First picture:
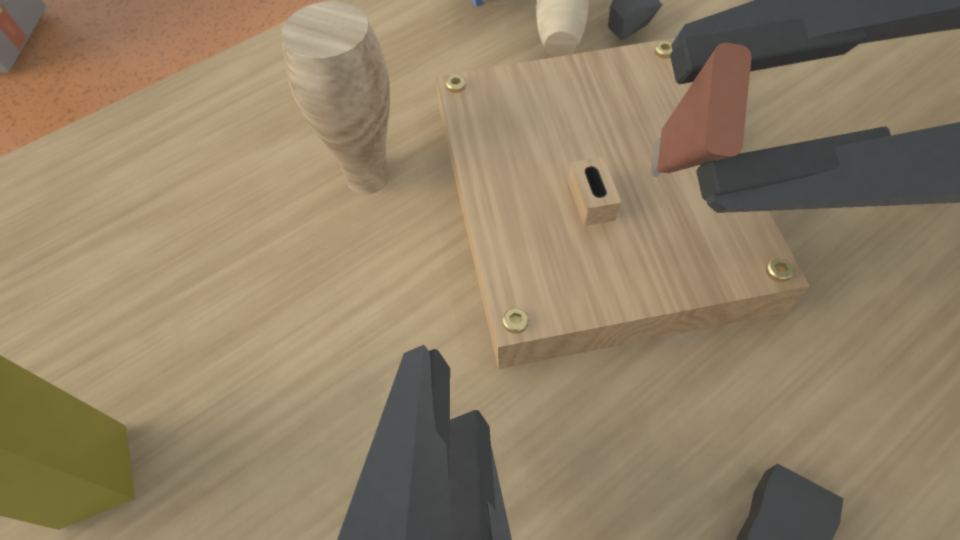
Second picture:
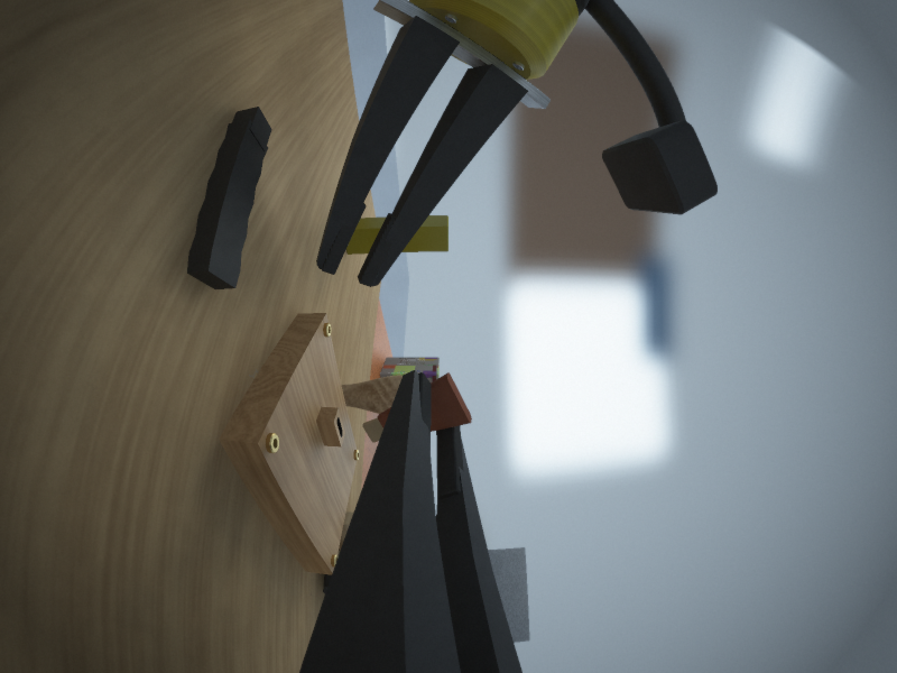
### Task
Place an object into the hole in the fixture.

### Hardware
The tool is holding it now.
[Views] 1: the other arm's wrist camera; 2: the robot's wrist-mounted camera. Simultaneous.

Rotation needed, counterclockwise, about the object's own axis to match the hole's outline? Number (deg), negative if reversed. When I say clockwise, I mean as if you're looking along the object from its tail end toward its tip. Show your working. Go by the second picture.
Across its tip, its midline runs from (362, 424) to (373, 442)
Matched to the hole, that would run from (361, 426) to (374, 439)
So it's rolled about 19° clockwise
Answer: 19
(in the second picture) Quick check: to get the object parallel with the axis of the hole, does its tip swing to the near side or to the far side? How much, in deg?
Near side, 18°
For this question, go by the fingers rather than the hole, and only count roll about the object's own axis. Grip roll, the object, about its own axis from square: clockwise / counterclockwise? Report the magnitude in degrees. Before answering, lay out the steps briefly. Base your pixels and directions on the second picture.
Across its tip, its midline runs from (362, 424) to (373, 442)
Square in the fingers, that would run from (361, 426) to (374, 439)
So it's rolled about 19° clockwise
Answer: Clockwise, 19°
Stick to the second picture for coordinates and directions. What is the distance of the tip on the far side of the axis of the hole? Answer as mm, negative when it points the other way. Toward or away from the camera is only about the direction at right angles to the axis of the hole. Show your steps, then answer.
The second picture: tip at (368, 433), hole at (339, 427)
The first picture: tip at (656, 158), hole at (595, 181)
Let g be the gap along the axis, d the offset away from the second picture's camera, and s the offset downward in the second picture
s ≈ 1.9 mm
In the second picture it looks 10.9 mm out along the axis: 0.96 g + 0.29 d = 10.9
In the first picture it looks 12.6 mm across the axis (right is positive): -0.94 d + 0.35 s = 12.6
Solving: g = 15.2 mm, d = -12.7 mm
Answer: -12.7
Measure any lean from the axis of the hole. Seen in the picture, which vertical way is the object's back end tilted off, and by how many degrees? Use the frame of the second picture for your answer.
Up, 19°
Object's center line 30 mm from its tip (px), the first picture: (707, 116)
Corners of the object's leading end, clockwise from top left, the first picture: (653, 140), (662, 141), (658, 176), (649, 175)
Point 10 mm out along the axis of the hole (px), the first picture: (600, 155)
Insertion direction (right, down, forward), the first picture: [0.03, 0.51, 0.86]
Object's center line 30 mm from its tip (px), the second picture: (437, 406)
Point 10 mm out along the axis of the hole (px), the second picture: (362, 428)
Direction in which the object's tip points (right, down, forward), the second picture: [-0.89, 0.40, 0.19]
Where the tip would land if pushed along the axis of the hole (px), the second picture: (330, 431)
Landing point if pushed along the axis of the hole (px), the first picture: (643, 198)
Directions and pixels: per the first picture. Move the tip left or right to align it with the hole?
Left
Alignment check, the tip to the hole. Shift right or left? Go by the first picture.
Left
